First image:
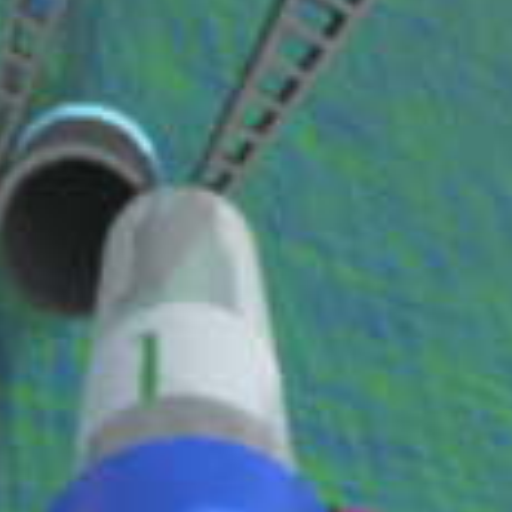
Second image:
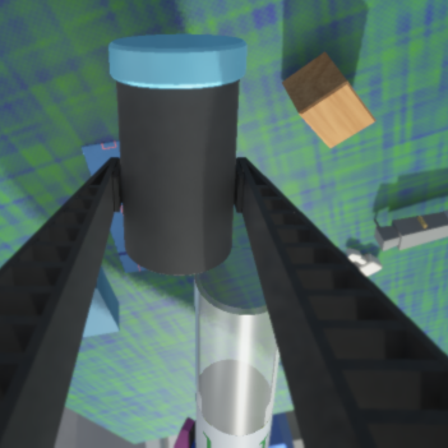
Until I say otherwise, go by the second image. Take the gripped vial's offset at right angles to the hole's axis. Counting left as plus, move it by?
20 mm

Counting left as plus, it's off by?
-20 mm

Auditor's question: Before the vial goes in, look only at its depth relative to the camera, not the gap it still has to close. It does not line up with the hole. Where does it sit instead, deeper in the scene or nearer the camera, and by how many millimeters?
Nearer the camera, 4 mm

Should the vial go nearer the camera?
No

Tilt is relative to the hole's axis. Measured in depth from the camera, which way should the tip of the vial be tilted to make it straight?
Away from the camera

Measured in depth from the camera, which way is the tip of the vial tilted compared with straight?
Toward the camera
